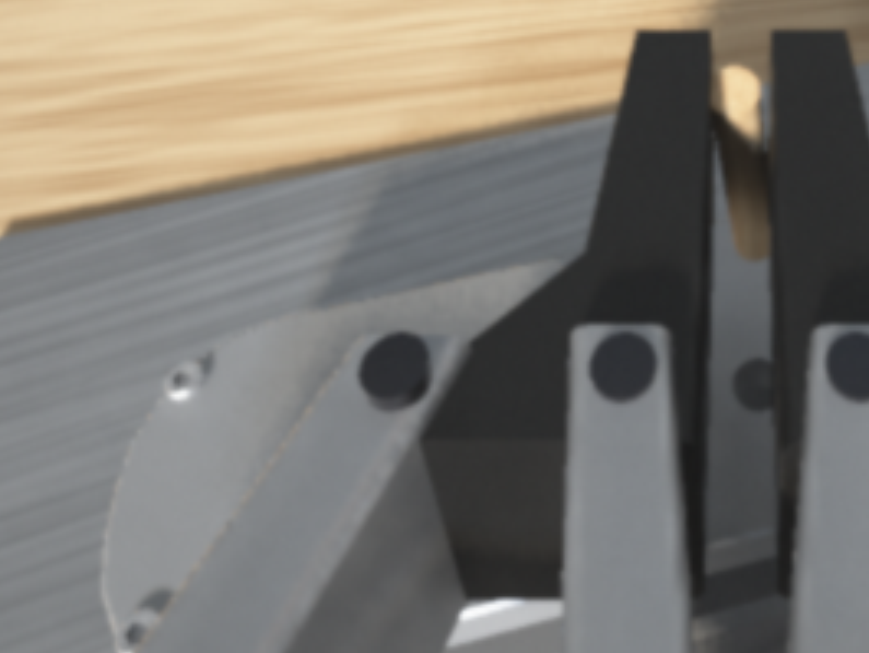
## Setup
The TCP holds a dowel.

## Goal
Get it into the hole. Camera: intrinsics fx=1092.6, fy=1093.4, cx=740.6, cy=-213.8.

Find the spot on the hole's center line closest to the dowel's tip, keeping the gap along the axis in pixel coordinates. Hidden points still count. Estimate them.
(757, 334)
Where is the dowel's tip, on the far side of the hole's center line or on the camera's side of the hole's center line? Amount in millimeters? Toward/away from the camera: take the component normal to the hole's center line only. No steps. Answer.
far side, 10.8 mm
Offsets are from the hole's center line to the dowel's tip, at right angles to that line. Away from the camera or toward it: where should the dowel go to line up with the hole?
Toward it
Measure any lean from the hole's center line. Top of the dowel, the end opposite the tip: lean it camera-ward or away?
Away
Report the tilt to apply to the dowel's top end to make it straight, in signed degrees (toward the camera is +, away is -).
-10°
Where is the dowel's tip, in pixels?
(755, 240)
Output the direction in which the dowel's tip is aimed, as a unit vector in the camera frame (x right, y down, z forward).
[0.07, 0.70, 0.71]
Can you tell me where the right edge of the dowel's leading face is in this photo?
(776, 239)
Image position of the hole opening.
(758, 384)
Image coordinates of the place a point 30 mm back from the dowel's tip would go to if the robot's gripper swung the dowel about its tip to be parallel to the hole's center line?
(752, 61)
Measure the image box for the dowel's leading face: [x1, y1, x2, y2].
[734, 219, 776, 261]
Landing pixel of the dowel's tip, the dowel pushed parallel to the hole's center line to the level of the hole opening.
(755, 290)
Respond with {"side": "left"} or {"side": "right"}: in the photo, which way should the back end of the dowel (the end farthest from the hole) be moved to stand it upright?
{"side": "right"}
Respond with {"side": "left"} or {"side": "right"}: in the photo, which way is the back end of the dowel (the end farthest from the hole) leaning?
{"side": "left"}
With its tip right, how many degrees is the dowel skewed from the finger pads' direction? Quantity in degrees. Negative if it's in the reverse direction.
4
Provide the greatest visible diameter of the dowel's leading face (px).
43 px
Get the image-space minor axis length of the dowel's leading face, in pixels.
42 px
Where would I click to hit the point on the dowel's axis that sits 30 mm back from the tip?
(736, 109)
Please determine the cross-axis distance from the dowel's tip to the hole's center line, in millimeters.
10.8 mm
